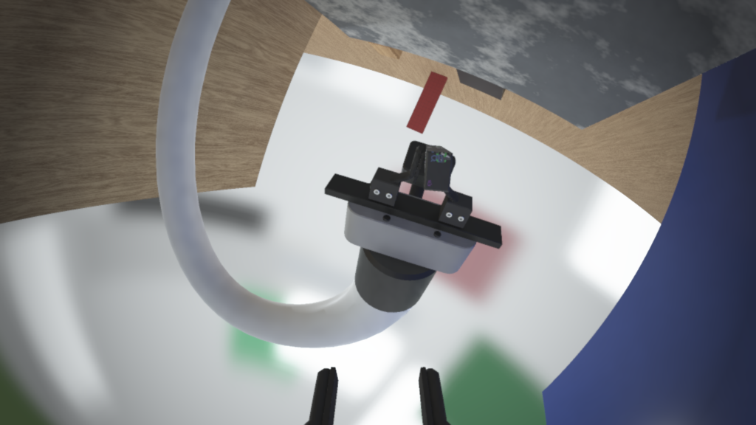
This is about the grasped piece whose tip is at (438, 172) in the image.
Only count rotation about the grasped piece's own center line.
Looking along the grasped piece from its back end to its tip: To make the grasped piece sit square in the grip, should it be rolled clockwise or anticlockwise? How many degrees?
13° anticlockwise
